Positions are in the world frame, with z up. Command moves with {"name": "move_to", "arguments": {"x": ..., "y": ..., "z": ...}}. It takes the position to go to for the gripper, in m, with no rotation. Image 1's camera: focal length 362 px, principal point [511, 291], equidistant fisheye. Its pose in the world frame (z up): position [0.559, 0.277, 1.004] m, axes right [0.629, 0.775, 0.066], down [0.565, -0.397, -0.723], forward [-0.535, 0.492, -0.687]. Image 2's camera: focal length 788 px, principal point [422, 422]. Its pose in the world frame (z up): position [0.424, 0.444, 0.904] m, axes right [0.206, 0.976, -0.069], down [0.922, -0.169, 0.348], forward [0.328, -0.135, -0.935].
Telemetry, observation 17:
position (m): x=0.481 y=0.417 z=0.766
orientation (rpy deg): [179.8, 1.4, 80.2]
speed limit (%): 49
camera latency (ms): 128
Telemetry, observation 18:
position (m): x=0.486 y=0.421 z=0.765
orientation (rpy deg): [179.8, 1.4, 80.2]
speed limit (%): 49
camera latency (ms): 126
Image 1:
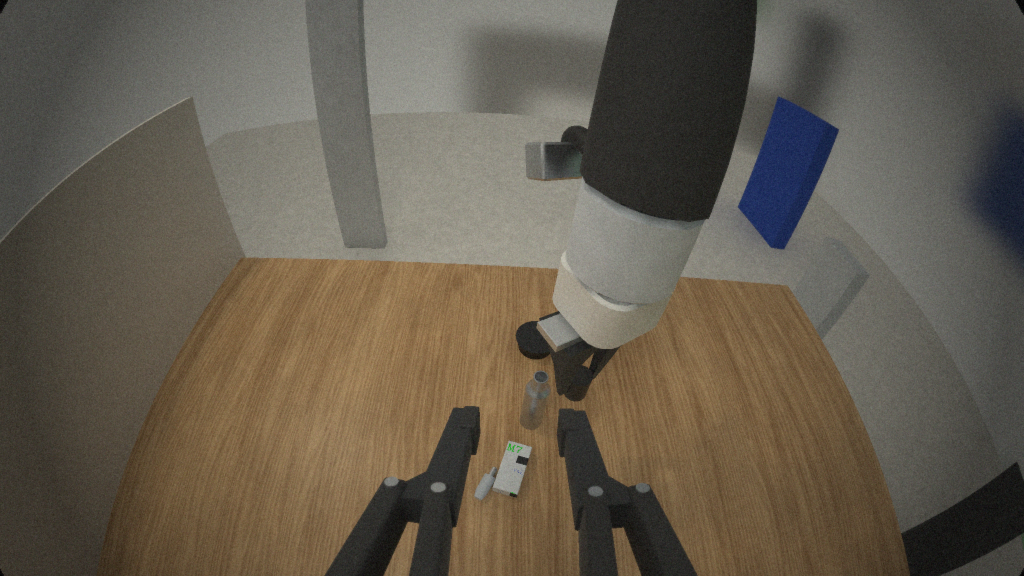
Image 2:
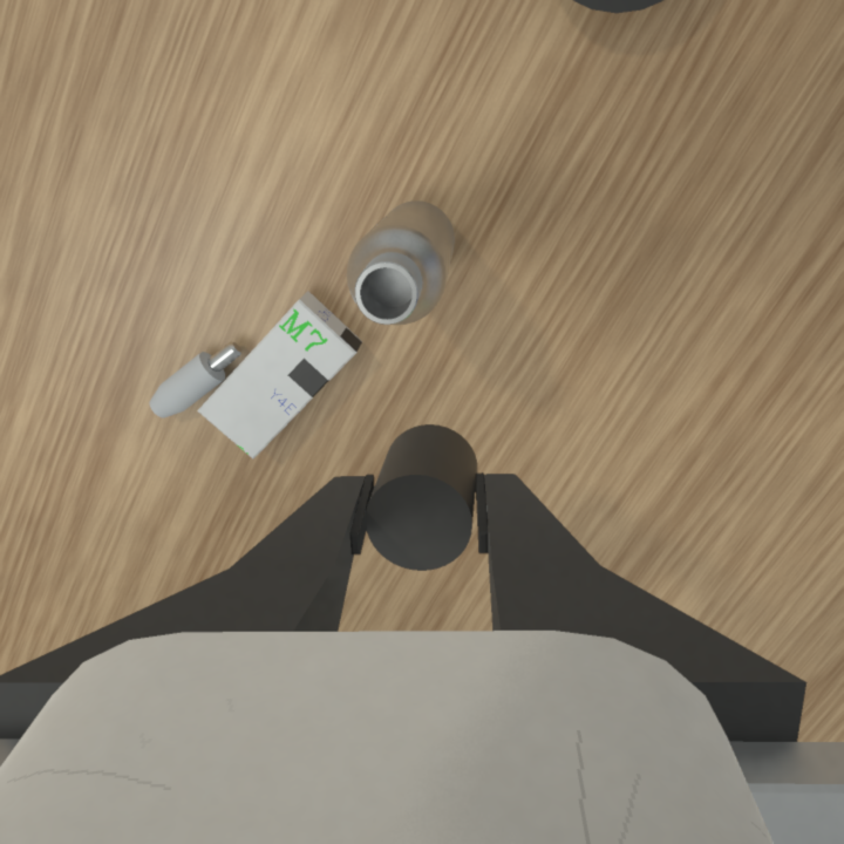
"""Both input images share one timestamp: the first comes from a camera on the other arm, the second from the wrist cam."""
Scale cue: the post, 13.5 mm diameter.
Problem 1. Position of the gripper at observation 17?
x=0.481 y=0.417 z=0.766

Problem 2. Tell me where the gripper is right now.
x=0.486 y=0.421 z=0.765

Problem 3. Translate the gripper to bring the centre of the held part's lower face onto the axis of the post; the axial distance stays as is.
{"name": "move_to", "arguments": {"x": 0.452, "y": 0.417, "z": 0.765}}

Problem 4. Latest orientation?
[179.8, 1.4, 80.2]
